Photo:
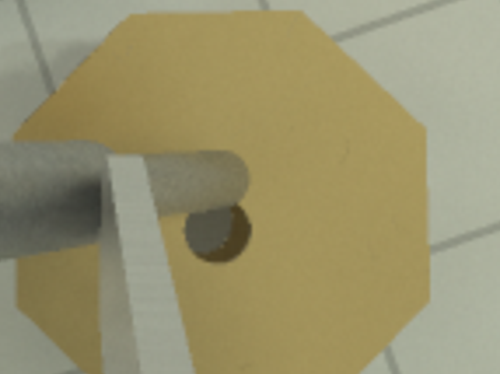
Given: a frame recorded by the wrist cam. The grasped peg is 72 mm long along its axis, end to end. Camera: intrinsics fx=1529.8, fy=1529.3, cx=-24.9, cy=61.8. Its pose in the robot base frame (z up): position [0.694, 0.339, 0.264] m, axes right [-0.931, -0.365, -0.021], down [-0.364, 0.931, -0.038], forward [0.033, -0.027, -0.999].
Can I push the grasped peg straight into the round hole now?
No. Tilt the grasped peg's tail end 26° right, pivoting on its leading end. Shift the grasped peg 6.5 mm down in the image. Then guide it straight in.
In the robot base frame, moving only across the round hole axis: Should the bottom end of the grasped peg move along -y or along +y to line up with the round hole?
+y
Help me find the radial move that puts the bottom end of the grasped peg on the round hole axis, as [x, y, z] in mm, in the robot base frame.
[-2.1, 6.1, 0.0]
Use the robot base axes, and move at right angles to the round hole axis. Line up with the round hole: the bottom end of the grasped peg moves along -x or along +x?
-x
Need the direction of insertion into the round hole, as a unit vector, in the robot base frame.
[0.00, 0.00, -1.00]
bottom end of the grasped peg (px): [221, 178]
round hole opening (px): [217, 230]
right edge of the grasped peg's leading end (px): [249, 179]
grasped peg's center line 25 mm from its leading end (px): [147, 186]
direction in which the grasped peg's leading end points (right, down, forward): [0.46, 0.04, 0.88]
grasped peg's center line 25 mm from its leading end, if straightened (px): [254, 187]
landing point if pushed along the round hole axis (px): [219, 178]
